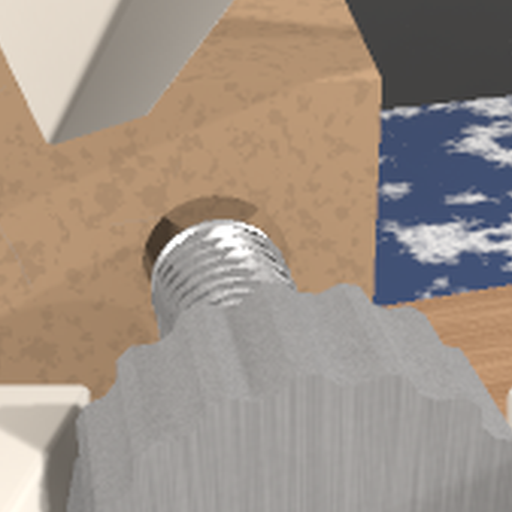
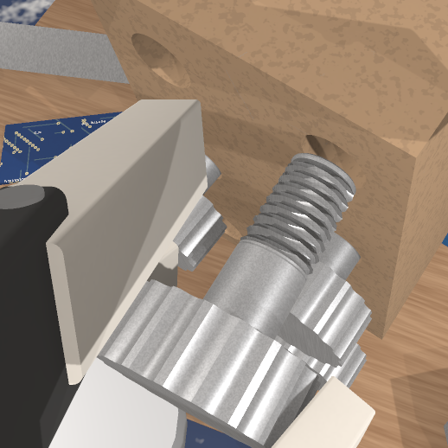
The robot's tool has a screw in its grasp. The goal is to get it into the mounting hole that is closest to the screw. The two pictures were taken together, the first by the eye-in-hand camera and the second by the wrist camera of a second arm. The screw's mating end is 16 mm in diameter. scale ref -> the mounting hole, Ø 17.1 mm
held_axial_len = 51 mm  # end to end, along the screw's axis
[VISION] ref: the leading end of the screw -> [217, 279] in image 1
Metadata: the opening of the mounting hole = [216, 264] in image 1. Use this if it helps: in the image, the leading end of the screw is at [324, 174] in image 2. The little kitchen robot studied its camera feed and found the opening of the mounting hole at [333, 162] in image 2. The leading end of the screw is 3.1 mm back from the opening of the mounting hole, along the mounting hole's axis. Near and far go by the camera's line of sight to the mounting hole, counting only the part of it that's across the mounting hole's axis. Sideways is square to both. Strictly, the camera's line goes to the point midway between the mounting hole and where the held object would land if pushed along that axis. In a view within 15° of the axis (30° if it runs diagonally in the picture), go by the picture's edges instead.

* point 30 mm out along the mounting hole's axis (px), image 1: [229, 407]
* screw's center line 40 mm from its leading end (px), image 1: [288, 491]
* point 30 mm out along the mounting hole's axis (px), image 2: [246, 276]
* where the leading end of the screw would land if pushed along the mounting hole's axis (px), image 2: [333, 163]
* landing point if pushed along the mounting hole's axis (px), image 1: [216, 267]
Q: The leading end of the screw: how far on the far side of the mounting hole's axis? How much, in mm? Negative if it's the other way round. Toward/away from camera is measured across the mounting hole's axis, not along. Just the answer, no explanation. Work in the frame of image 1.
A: 0
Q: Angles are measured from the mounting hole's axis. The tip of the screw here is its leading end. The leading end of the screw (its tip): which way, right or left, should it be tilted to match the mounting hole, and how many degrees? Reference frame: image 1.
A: Right, 6°
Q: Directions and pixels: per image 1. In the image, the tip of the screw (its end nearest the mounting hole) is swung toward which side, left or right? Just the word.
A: left
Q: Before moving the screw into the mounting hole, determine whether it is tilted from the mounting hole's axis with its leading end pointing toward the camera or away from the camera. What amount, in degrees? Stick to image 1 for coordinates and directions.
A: 0 degrees
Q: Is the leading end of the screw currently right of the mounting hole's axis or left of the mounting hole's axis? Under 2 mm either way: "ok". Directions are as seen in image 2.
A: ok
